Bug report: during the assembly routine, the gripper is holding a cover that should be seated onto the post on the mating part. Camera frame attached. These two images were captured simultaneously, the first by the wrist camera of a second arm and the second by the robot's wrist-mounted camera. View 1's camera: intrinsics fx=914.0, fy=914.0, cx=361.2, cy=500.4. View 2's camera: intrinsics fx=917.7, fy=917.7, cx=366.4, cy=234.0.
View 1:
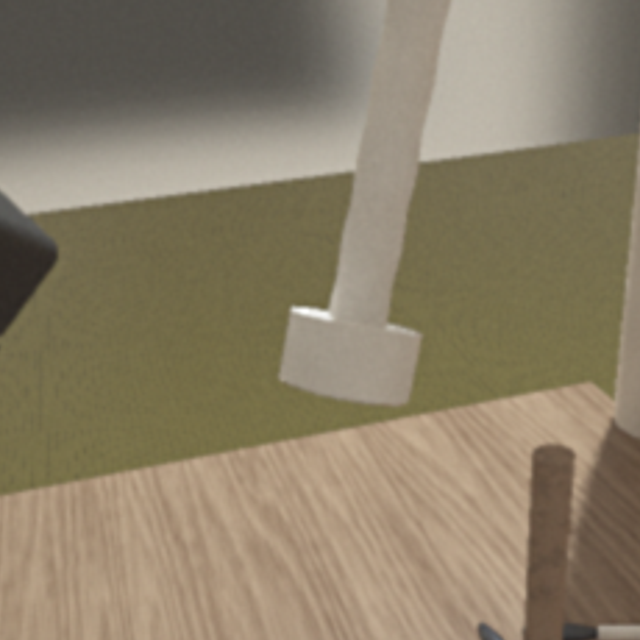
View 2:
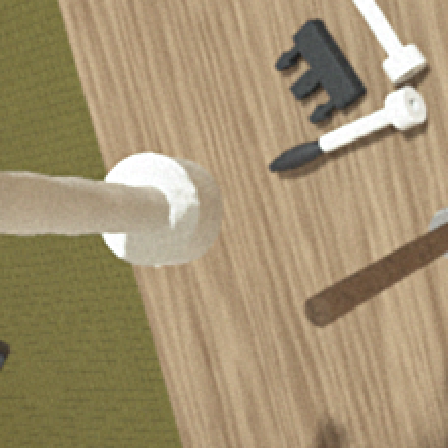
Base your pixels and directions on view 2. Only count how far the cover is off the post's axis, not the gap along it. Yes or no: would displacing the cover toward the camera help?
Yes
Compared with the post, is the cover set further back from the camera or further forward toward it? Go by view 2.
Further back
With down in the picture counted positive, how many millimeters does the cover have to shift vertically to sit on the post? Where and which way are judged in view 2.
24 mm
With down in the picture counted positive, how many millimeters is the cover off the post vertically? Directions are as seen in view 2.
-24 mm
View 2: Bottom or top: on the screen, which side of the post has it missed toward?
top
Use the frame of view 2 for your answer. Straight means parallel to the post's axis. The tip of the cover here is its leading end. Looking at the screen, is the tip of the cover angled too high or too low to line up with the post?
Too low
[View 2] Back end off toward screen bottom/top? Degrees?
Toward screen top, 8°
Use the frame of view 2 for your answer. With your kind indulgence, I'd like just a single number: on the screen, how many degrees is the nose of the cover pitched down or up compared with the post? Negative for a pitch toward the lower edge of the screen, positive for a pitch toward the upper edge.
-8°
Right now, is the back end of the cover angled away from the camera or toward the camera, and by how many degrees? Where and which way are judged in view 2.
Toward the camera, 22 degrees
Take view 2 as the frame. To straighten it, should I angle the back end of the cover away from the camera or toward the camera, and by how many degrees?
Away from the camera, 22 degrees
